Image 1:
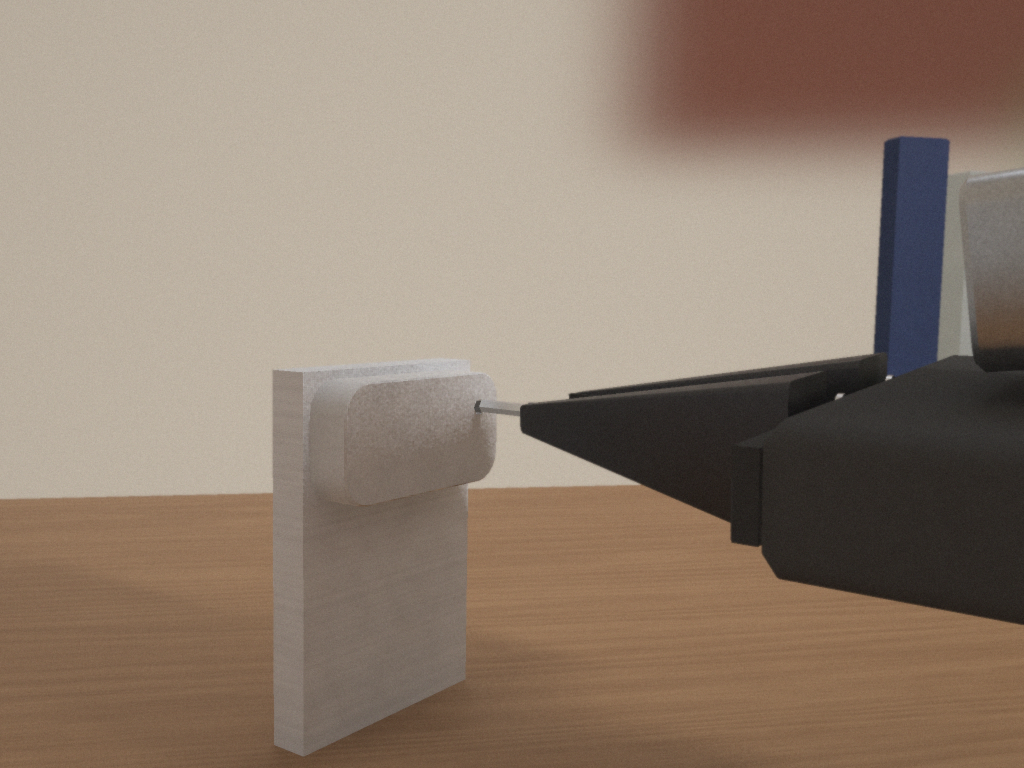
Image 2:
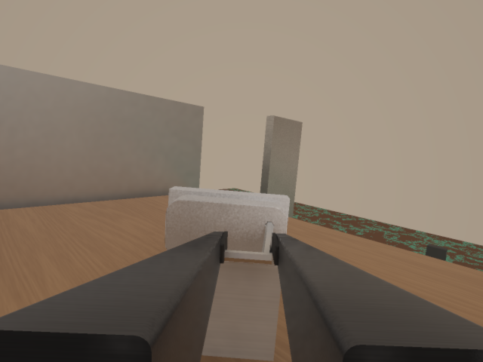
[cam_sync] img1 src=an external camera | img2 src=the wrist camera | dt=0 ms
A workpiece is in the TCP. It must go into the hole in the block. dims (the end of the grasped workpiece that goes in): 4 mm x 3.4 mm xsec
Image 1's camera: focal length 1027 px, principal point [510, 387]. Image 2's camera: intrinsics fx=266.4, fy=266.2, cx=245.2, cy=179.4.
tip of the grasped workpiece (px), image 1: [483, 405]
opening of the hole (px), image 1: [479, 407]
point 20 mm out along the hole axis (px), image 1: [534, 412]
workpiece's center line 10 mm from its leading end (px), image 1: [508, 408]
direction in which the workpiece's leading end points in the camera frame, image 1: [-0.75, -0.07, 0.66]
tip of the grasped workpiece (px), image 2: [269, 225]
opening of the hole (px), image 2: [269, 225]
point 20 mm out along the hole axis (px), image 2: [272, 237]
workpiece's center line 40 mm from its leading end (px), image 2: [266, 253]
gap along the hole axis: 1.5 mm
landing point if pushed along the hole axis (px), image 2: [269, 224]
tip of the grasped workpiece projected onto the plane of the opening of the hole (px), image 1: [479, 405]

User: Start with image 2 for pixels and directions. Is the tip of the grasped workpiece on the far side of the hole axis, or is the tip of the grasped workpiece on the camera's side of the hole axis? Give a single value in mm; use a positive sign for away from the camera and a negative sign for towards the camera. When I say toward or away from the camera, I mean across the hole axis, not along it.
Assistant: -0.5

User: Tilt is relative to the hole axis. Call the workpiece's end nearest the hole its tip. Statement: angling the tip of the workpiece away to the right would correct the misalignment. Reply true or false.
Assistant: false

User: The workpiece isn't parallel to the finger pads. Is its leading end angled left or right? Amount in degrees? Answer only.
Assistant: right, 5°

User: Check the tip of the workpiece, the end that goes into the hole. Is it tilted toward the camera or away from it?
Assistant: Away from it

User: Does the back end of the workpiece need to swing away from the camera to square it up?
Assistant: Yes
